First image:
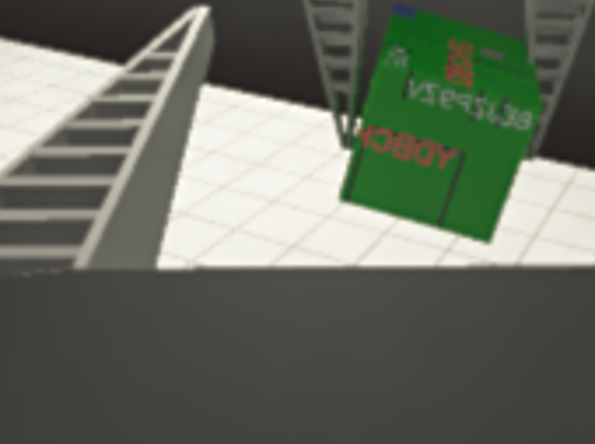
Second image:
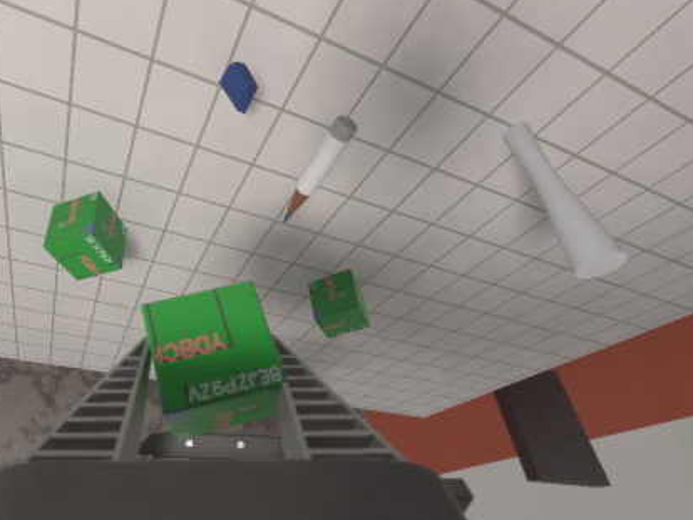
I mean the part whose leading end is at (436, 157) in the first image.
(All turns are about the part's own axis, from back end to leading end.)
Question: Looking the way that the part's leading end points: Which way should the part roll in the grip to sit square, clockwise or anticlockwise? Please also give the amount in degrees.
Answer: 14° clockwise
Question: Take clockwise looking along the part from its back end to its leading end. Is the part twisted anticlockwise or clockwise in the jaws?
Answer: Anticlockwise
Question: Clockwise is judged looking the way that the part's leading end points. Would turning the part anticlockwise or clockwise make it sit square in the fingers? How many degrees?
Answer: 14° clockwise
